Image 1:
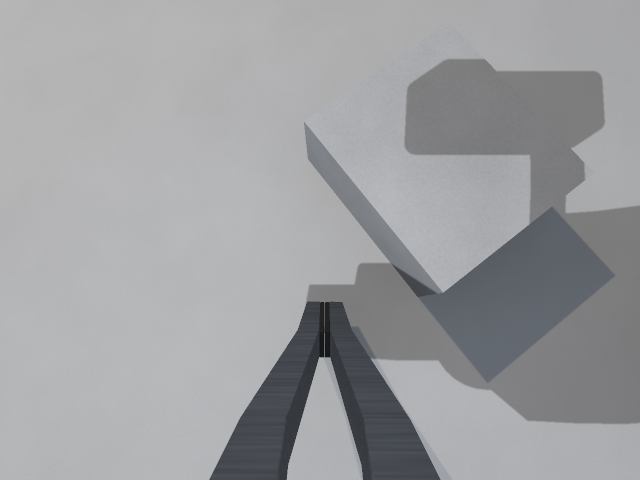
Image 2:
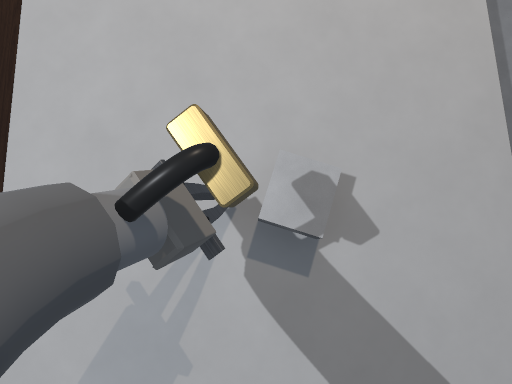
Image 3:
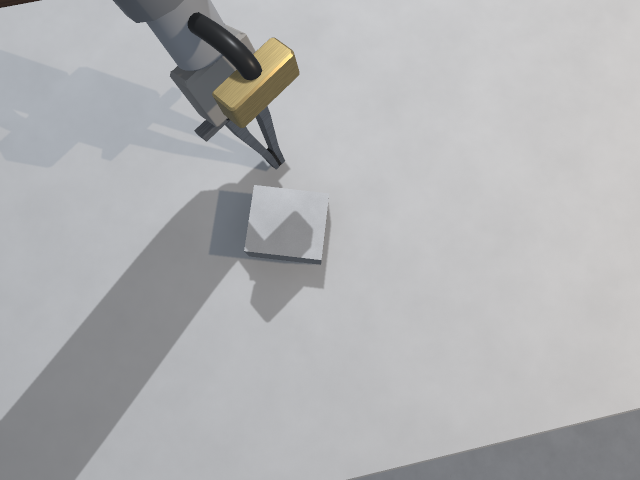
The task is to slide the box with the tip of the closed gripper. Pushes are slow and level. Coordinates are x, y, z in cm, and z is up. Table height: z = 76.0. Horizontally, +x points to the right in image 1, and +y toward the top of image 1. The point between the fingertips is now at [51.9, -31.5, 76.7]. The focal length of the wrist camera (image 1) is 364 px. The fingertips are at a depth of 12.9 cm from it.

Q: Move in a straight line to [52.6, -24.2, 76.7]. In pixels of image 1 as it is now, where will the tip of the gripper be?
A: [340, 126]

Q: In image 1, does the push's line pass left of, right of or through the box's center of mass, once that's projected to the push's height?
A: Left of it

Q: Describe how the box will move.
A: It slides, and turns clockwise by about 30° (seen from above).
